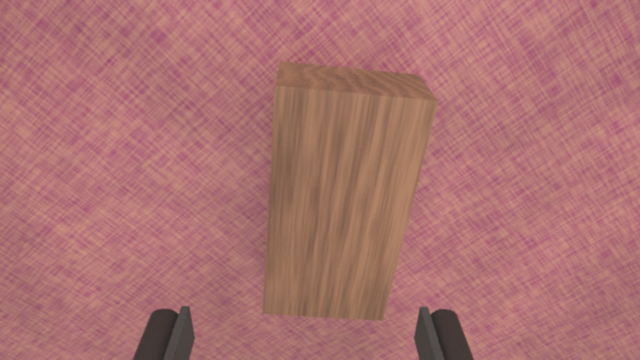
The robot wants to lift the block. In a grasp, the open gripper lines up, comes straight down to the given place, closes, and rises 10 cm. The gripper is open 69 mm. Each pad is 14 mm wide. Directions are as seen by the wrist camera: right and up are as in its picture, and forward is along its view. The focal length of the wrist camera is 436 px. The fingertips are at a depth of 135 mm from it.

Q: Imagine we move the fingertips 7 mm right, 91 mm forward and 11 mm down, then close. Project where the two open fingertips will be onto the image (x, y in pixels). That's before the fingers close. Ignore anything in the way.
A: (258, 286) and (391, 286)

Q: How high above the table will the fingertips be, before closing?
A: 18 mm

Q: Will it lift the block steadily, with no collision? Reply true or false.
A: true

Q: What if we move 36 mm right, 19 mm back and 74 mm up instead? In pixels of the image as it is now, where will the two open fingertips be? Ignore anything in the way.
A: (309, 61) and (567, 66)

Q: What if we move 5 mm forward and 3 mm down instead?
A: (197, 325) and (412, 325)

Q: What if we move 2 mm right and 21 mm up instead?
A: (198, 254) and (421, 255)

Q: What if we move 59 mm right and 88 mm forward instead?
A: (358, 265) and (492, 265)

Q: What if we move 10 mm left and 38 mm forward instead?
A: (195, 289) and (369, 289)

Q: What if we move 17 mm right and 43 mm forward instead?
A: (265, 287) and (434, 287)

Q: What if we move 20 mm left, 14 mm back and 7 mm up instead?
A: (106, 312) and (357, 313)
